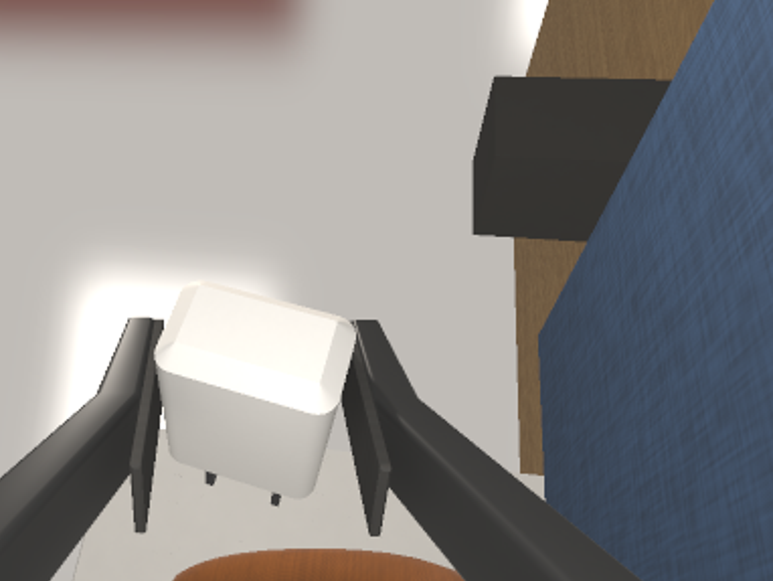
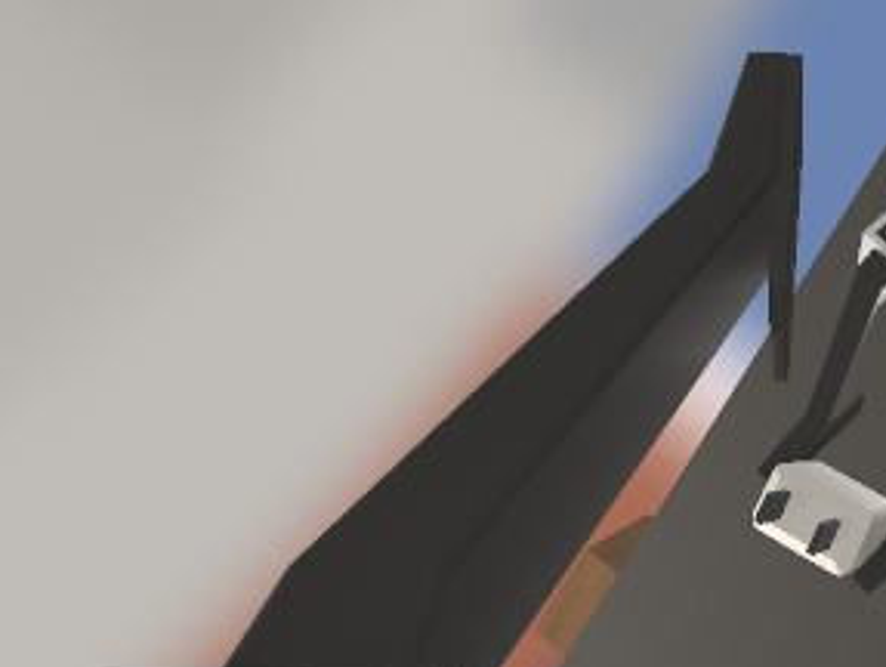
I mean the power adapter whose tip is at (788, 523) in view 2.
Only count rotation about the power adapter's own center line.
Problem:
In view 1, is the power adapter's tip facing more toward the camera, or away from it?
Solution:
Away
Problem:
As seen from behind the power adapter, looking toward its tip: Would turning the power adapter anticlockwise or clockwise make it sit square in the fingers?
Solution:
Anticlockwise
